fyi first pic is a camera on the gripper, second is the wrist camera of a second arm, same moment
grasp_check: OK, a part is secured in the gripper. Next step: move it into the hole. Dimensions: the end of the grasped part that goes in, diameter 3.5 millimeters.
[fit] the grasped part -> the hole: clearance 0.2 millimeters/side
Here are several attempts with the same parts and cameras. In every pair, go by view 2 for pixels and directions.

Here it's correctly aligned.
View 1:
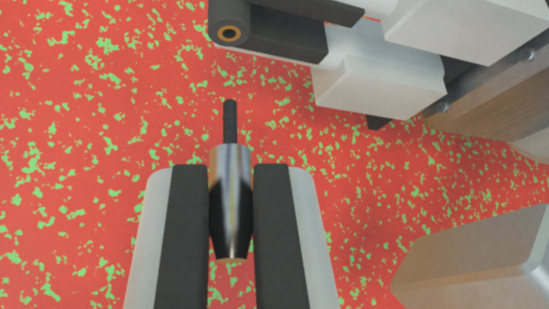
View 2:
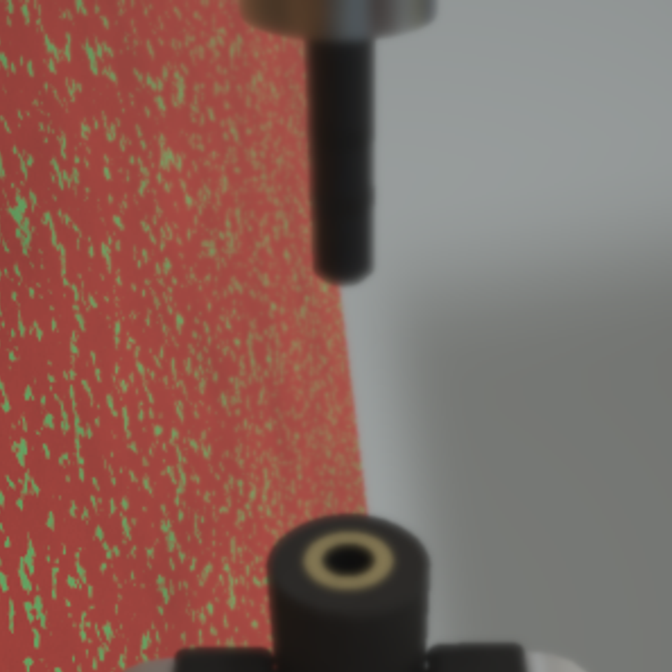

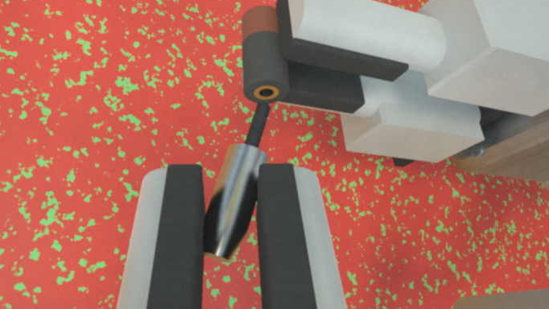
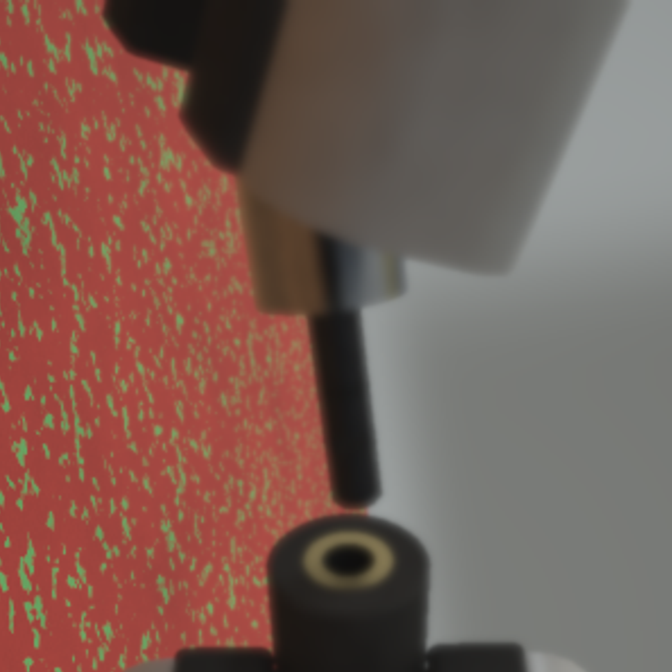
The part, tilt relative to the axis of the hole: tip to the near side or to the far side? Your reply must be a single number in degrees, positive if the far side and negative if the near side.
-17
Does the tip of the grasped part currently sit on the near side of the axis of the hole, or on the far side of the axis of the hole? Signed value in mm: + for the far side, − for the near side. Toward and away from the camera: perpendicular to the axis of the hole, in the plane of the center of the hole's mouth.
+1
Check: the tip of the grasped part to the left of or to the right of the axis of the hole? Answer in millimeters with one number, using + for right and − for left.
+1
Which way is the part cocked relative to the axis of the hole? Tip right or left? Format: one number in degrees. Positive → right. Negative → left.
+6
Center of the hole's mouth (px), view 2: (348, 560)
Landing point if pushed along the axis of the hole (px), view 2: (358, 550)

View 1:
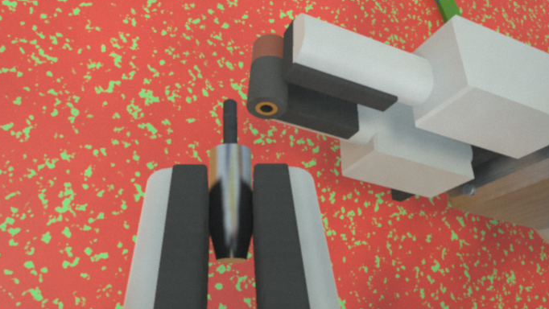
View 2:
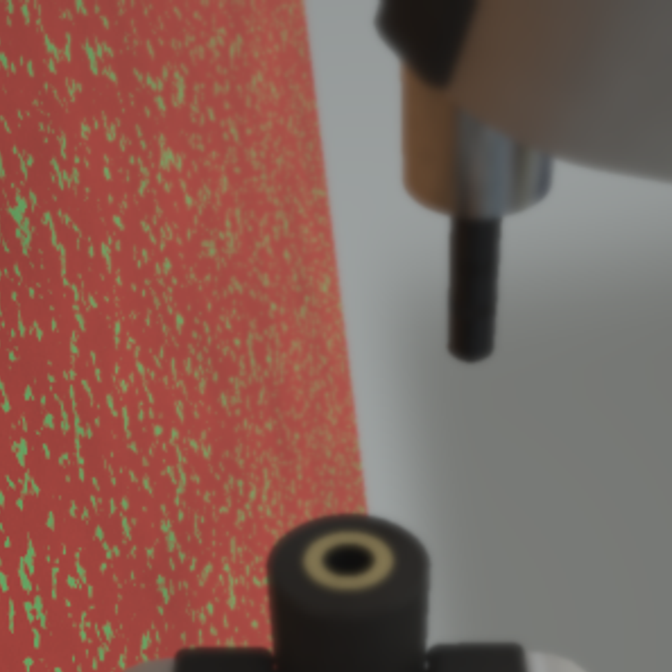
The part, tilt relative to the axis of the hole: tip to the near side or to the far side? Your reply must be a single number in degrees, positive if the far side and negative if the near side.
+8
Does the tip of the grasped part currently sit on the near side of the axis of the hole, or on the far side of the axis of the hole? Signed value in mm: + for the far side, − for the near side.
+14
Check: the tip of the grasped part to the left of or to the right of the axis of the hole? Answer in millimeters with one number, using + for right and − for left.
+8
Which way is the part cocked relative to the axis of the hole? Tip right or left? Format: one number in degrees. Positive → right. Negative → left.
+2
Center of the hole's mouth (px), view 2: (348, 560)
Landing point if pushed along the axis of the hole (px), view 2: (463, 449)

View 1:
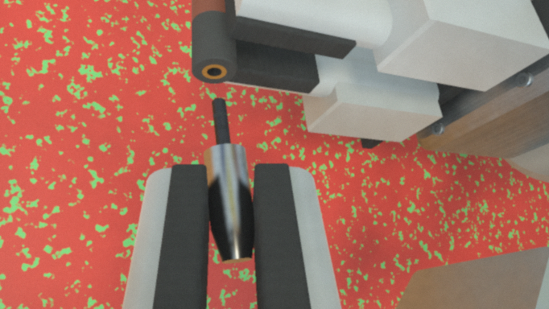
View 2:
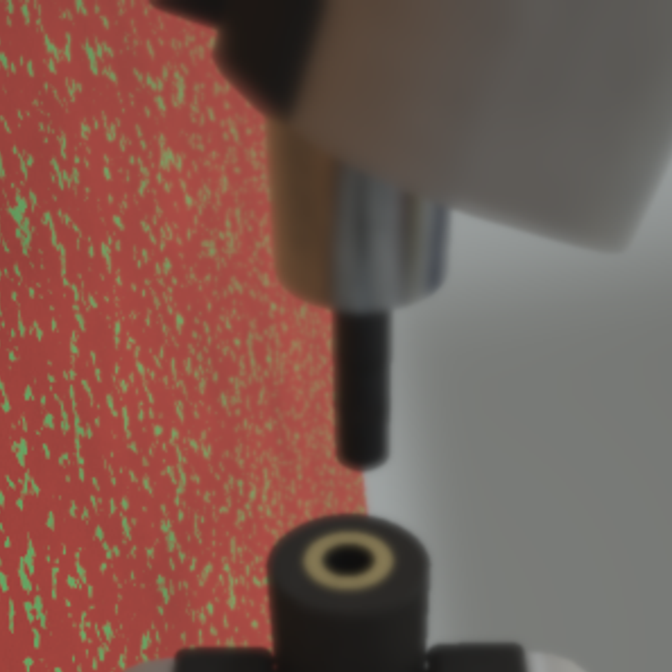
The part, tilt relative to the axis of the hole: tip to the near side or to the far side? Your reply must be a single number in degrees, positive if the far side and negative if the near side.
+4
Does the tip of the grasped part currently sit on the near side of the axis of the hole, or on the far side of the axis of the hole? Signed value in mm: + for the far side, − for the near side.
-1
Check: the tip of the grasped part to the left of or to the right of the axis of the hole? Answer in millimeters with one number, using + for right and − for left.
+1
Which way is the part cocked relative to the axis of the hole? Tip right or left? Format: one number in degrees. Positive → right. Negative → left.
0
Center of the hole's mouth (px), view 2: (348, 560)
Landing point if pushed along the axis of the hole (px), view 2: (363, 564)
